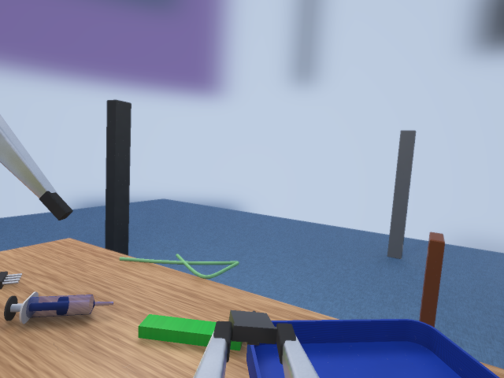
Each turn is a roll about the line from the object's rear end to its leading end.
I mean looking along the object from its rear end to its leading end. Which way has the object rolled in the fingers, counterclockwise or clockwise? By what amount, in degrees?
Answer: Clockwise, 7°

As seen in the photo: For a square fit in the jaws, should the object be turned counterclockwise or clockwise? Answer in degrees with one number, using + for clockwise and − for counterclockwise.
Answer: -7

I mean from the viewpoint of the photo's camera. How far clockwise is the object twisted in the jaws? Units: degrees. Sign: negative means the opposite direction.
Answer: 7
